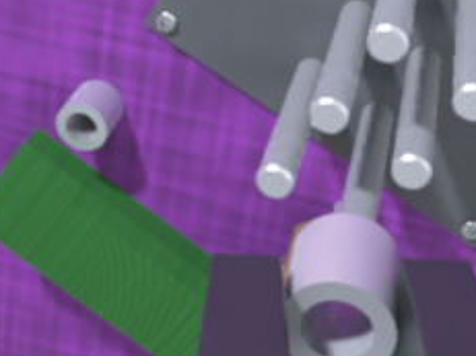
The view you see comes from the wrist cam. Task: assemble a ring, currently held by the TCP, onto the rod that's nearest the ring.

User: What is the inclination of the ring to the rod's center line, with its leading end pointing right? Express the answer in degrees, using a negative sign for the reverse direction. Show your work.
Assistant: Leading end at [346, 257]
10 mm back along its center line: [340, 302]
If it were straight, that would be at [337, 301]
The difference has a component of 2.9 px right
At about 7.15 px/mm, that's 2.9 / 7.15 = 0.4 mm
Its back end leans asin(0.4 / 10) = 2° that way, so its leading end points left
Answer: -2
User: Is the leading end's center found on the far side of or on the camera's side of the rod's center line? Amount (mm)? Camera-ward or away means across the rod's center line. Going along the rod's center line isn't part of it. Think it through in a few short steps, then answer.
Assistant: Leading end at [346, 257], rod at [387, 45]
Gap along the axis ≈ 72.3 mm
Pushed straight on, it lands at [387, 49]
Its miss has a component of 4.1 px away from the camera
Scale that way ≈ 4.11 px/mm
Offset = 4.1 / 4.11 = 1.0 mm
Answer: far side, 1.0 mm
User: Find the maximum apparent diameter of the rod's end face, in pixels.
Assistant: 35 px
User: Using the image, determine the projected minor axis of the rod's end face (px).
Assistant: 31 px
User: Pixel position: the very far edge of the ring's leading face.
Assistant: [338, 299]
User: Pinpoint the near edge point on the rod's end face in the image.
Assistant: [390, 30]
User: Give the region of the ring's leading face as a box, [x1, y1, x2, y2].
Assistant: [293, 212, 400, 300]
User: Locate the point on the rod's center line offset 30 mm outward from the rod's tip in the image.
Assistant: [373, 113]
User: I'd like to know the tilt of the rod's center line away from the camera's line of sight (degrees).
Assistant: 26°
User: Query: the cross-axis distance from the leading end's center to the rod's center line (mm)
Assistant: 1.0 mm
